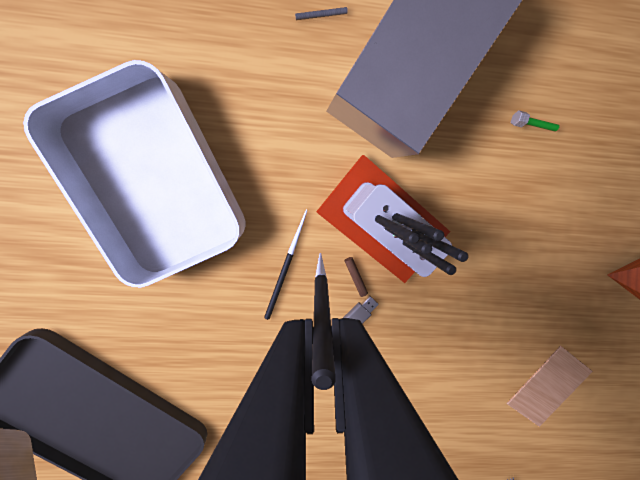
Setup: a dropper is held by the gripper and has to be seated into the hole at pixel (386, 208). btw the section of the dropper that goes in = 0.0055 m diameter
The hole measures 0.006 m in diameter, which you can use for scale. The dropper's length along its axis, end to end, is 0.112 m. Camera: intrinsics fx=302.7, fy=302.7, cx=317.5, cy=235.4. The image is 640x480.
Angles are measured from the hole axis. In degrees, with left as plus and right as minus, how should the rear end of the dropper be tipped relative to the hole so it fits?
-5°
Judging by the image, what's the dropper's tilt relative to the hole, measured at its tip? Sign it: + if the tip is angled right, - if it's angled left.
5°
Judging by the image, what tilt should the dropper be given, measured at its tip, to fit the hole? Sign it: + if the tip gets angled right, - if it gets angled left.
-5°
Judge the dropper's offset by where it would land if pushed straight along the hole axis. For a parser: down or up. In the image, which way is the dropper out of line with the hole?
down
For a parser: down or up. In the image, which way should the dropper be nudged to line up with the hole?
up
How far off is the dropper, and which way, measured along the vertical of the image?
21 mm toward the bottom
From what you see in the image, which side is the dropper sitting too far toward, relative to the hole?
The left
